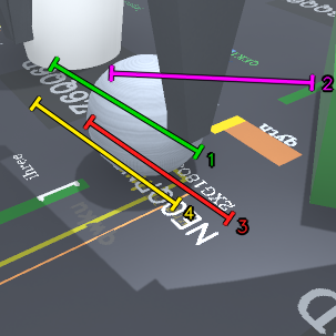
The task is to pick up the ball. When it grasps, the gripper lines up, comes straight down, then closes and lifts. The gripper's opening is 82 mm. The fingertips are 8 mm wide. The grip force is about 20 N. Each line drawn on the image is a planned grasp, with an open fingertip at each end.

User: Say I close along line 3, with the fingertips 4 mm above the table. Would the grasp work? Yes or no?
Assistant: Yes
